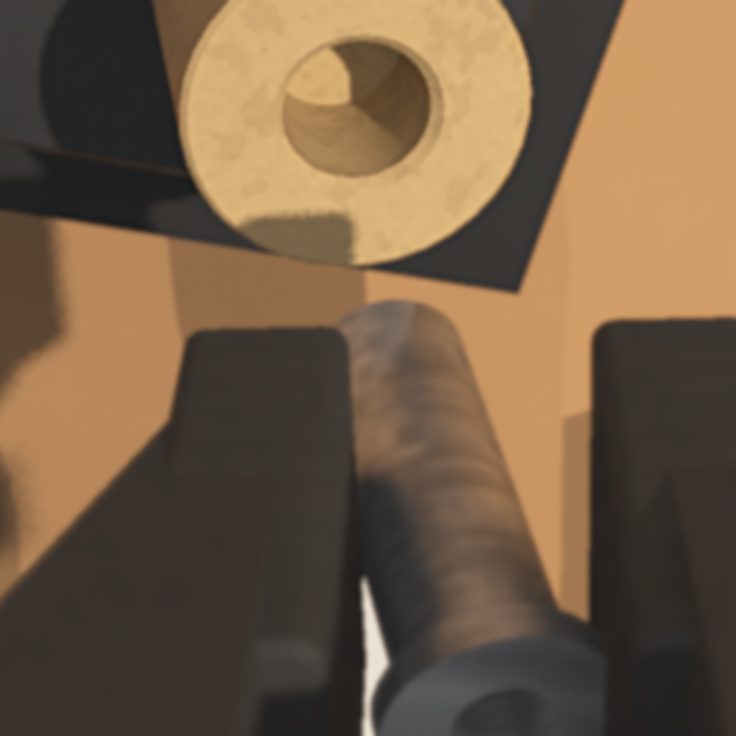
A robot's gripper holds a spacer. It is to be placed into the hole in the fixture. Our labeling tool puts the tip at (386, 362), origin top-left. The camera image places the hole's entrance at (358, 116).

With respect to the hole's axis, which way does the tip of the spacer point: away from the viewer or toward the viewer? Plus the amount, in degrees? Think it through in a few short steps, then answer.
If it were straight, the spacer would be seen about 35° from end-on
It's seen about 40° from end-on
Its back end leans 40 - 35 = 5° away from the viewer, so its tip points toward the viewer
Answer: Toward, 5 degrees
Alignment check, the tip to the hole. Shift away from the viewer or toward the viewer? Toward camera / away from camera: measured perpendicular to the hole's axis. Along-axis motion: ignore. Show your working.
Tip at (386, 362), hole at (358, 116)
Gap along the axis ≈ 23.3 mm
Pushed straight in, it lands at (322, 157)
Its miss has a component of 27.6 px away from the viewer
Scale that way ≈ 14.3 px/mm
Offset = 27.6 / 14.3 = 1.9 mm
Answer: Toward
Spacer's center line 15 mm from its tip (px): (447, 552)
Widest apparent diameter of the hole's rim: 151 px
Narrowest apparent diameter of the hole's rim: 135 px
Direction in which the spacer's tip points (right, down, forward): [-0.23, -0.67, 0.71]
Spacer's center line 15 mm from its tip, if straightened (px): (439, 532)
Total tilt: 5 degrees
